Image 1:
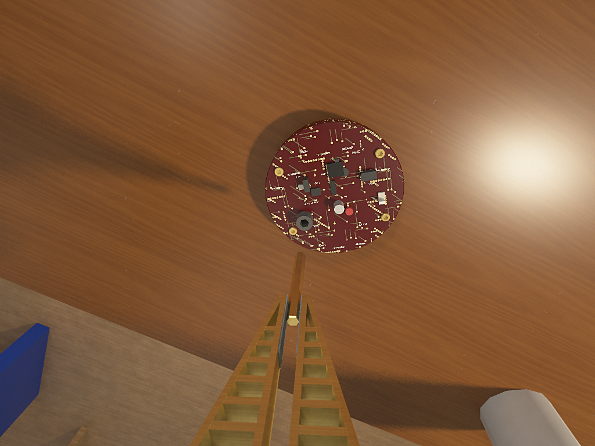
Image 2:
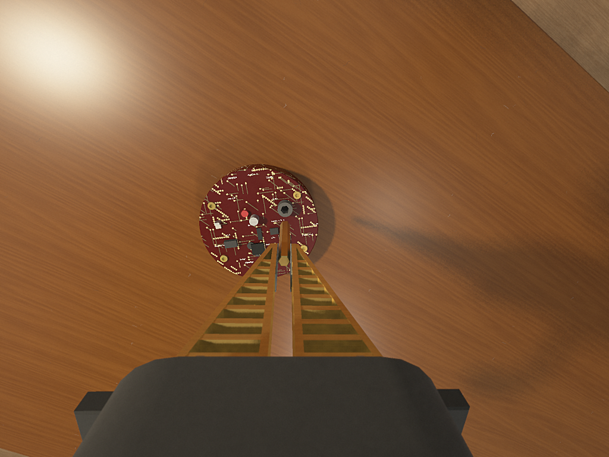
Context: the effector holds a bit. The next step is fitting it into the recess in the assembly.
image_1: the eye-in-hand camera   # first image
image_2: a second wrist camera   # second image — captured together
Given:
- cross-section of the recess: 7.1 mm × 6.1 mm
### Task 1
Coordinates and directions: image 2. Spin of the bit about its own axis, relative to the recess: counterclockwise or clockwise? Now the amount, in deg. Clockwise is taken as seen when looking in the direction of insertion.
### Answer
Can't tell exactly from this view: probably between 29° clockwise and 0°. A closer look or another angle would help.

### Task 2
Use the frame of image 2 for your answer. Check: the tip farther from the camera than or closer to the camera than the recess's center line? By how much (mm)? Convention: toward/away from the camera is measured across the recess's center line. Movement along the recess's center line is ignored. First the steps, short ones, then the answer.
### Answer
Image 2: tip at (285, 224), recess at (285, 209)
Image 1: tip at (300, 255), recess at (304, 223)
Let g be the gap along the axis, d the offset away from image 2's camera, and s the offset to the right in image 2
s ≈ 0.3 mm
In image 2 it looks 10.0 mm out along the axis: 0.29 g + 0.96 d = 10.0
In image 1 it looks 19.9 mm out along the axis: 0.44 g - 0.89 d + 0.12 s = 19.9
Solving: g = 41.1 mm, d = -2.0 mm
Answer: closer, 2.0 mm
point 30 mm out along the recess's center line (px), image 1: (301, 243)
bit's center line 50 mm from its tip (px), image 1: (293, 314)
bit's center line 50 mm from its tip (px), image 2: (284, 257)
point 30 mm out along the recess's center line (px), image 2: (284, 222)
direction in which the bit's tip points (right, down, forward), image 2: [-0.05, -0.35, 0.94]
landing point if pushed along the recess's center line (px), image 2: (285, 207)
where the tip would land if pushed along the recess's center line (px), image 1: (303, 225)

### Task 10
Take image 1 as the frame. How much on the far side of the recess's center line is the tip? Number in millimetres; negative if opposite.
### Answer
2.0

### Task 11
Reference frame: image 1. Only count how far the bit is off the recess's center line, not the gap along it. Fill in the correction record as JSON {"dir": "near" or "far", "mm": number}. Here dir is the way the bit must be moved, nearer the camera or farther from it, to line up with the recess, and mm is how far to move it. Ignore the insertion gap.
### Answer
{"dir": "near", "mm": 2.0}
